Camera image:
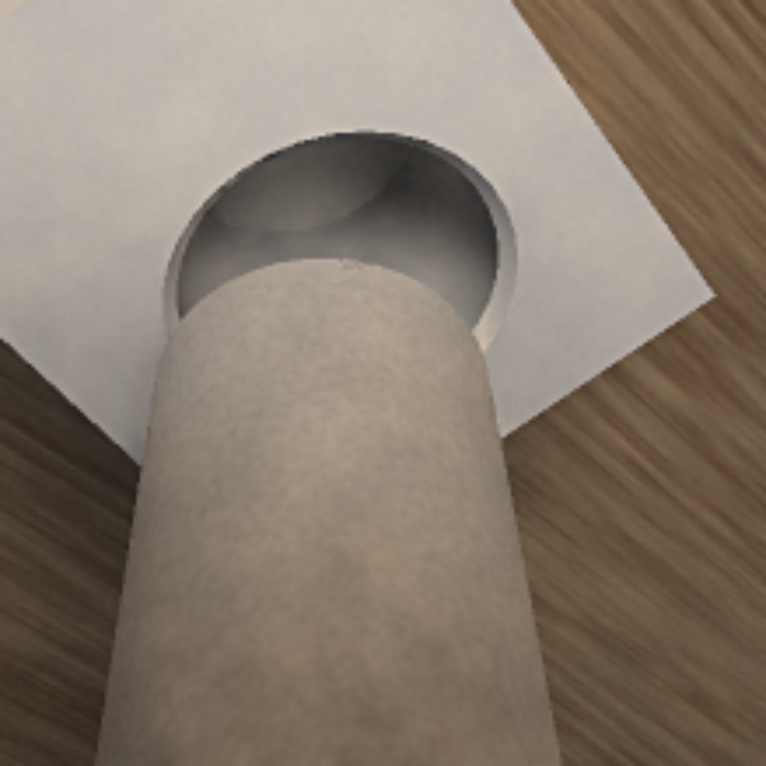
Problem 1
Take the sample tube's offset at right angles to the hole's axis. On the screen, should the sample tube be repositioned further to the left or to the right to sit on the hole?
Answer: It should be repositioned further to the right.

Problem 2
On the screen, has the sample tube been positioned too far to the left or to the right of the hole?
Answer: It has been positioned too far to the left.

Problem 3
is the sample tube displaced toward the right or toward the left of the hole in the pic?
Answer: toward the left

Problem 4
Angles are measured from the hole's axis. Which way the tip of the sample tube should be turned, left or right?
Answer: It should be turned to the left.

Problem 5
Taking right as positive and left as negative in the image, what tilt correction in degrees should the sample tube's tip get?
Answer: -9.4°

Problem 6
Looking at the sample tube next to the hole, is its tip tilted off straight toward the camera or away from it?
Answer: Its tip is tilted off away from the camera.

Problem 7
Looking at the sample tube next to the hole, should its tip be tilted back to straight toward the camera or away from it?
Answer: Its tip should be tilted back toward the camera.

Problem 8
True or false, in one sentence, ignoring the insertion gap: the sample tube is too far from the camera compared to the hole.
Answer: True, it is too far from the camera.

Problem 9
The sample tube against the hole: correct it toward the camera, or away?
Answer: toward the camera
